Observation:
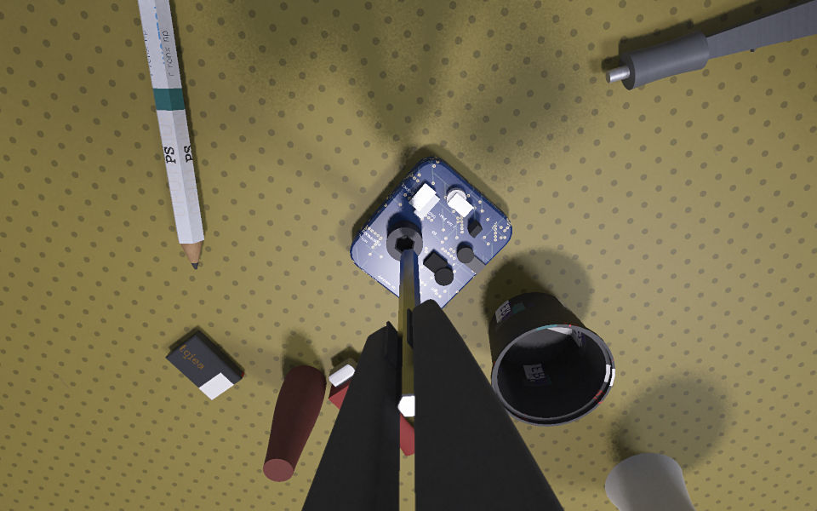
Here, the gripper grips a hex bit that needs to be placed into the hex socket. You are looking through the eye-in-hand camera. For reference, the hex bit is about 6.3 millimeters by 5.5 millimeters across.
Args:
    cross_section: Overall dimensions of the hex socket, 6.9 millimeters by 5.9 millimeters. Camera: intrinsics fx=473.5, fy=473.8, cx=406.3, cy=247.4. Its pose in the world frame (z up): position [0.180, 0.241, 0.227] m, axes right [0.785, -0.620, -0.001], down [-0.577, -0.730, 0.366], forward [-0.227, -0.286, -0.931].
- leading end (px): (409, 256)
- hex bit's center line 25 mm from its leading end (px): (409, 286)
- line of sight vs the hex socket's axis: 21°
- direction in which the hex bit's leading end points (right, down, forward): [0.00, -0.36, 0.93]
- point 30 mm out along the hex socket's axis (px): (404, 278)
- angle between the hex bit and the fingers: 0°
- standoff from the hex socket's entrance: 11.1 mm
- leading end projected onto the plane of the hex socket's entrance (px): (409, 244)
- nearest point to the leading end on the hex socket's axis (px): (404, 256)
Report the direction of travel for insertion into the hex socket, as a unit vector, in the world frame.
[0.00, 0.00, -1.00]
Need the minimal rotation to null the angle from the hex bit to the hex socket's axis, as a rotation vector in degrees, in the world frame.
[0, 0, 0]
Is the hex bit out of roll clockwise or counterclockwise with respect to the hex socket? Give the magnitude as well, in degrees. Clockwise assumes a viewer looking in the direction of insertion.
15° clockwise
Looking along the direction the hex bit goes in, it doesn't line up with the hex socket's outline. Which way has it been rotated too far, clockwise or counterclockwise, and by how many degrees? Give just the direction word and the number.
clockwise 15
